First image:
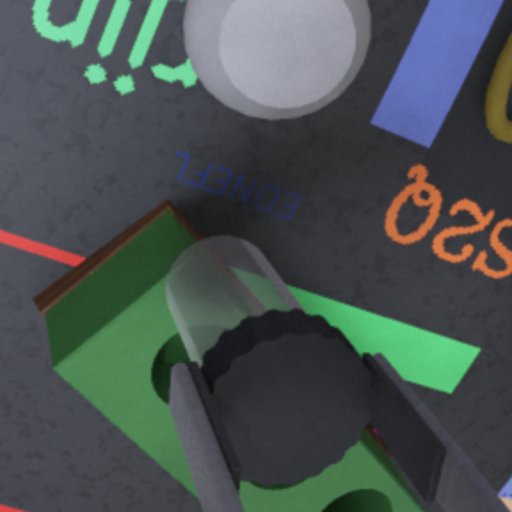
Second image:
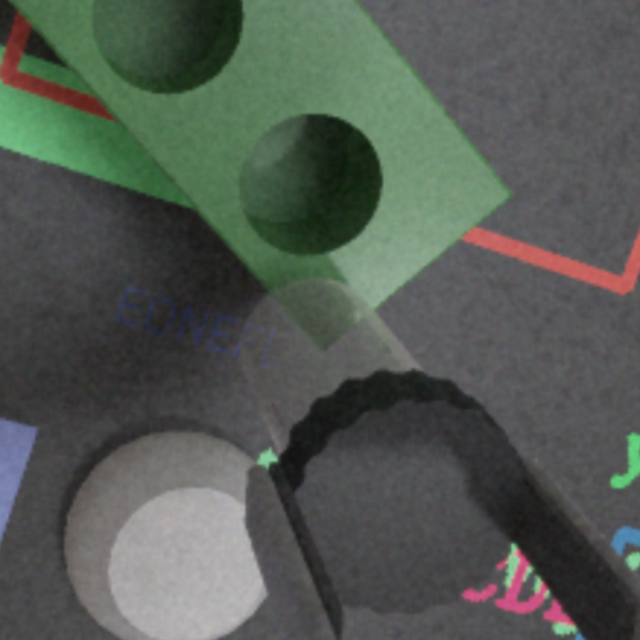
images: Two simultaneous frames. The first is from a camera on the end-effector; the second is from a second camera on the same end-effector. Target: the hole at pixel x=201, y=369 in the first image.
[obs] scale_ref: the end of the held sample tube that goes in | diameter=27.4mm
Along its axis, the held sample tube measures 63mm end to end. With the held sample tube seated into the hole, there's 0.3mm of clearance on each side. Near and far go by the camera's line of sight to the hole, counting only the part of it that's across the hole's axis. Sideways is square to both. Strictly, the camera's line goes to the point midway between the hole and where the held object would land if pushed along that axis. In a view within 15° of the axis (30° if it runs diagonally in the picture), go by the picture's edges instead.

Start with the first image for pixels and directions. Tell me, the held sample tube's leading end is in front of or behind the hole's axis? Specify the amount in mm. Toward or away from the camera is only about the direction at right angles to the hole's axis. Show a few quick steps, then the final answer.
The first image: tip at (218, 285), hole at (201, 369)
The second image: tip at (308, 343), hole at (311, 185)
Let g be the gap along the axis, d the offset away from the first image's camera, and s the offset to the right in the first image
s ≈ 14.0 mm
In the first image it looks -17.8 mm out along the axis: 0.55 g + 0.83 d - 0.04 s = -17.8
In the second image it looks 21.2 mm out along the axis: 0.29 g - 0.9 d - 0.32 s = 21.2
Solving: g = 7.9 mm, d = -26.0 mm
Answer: in front, 26.0 mm
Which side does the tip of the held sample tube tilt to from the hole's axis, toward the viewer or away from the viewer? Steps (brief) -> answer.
If it were straight, the held sample tube would be seen about 29° from end-on
It's seen about 26° from end-on
Its tail end leans 29 - 26 = 3° toward the viewer, so its tip points away from the viewer
Answer: away
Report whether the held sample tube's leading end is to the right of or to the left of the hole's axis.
right
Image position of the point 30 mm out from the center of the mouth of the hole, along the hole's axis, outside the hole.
(227, 430)
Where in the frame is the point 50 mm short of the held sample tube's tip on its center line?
(271, 379)
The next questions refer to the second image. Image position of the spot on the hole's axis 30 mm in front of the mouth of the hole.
(347, 221)
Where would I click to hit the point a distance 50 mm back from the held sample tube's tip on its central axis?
(383, 465)
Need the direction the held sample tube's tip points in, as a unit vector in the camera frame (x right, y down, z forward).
[-0.09, -0.30, 0.95]
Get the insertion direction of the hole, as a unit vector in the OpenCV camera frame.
[-0.06, -0.27, 0.96]
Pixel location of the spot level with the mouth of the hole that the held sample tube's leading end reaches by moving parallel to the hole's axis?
(300, 330)
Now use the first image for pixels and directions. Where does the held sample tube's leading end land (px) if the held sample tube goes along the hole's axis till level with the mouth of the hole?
(211, 272)
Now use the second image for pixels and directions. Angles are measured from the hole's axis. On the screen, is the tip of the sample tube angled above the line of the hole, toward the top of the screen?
Yes
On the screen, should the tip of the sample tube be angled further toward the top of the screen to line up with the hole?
No
